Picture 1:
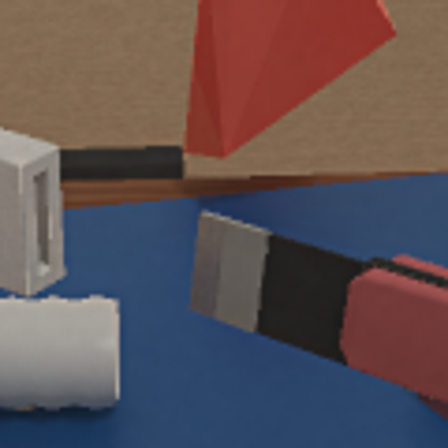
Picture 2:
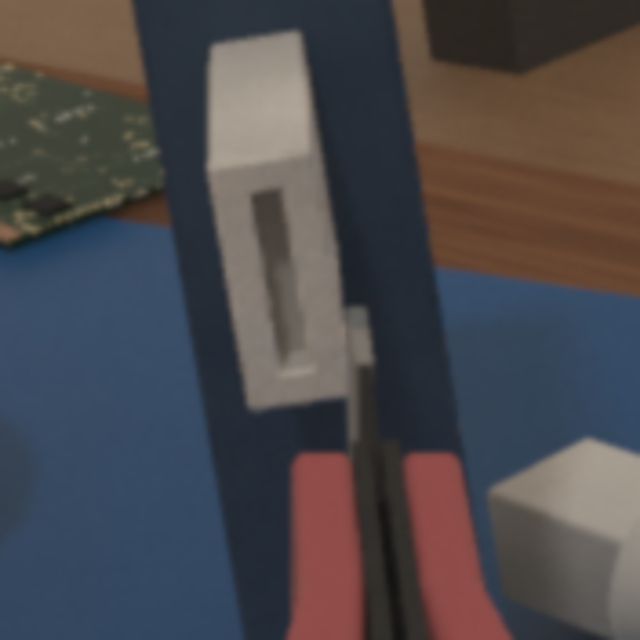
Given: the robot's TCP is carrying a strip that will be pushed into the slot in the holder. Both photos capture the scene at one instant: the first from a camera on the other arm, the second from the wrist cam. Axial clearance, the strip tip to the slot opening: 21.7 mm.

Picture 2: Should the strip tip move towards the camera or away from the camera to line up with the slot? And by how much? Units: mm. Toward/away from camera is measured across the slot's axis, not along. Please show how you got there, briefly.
Picture 2: tip at x=355, y=398, slot at x=280, y=283
Picture 1: tip at x=196, y=261, slot at x=44, y=223
Let g be the gap along the axis, d the offset away from picture 2's camera, and s the offset to the right in picture 2
s ≈ 4.6 mm
In picture 2 it looks 7.9 mm out along the axis: 0.35 g + 0.94 d - 0.03 s = 7.9
In picture 1 it looks 19.8 mm out along the axis: 0.79 g + 0.3 d + 0.53 s = 19.8
Solving: g = 21.8 mm, d = 0.4 mm
Answer: 0.4 mm towards
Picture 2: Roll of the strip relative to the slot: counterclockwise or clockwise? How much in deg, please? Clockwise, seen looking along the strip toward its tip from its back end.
9° clockwise
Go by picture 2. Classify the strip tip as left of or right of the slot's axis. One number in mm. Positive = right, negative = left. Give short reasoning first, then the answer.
Tip at x=355, y=398, slot at x=280, y=283
Gap along the axis ≈ 21.7 mm
Pushed straight in, it lands at x=342, y=284
Its miss has a component of 61.7 px right
Scale that way ≈ 13.3 px/mm
Offset = 61.7 / 13.3 = 4.6 mm
Answer: 4.6
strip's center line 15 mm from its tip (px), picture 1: x=298, y=295
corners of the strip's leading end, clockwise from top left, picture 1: x=199, y=213, x=204, y=211, x=194, y=307, x=188, y=309
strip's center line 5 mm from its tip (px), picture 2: x=359, y=428
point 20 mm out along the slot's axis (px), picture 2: x=286, y=387
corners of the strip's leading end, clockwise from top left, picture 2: x=348, y=306, x=365, y=306, x=363, y=489, x=346, y=489
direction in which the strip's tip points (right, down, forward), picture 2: [0.00, -0.21, 0.98]
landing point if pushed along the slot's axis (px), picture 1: x=66, y=217
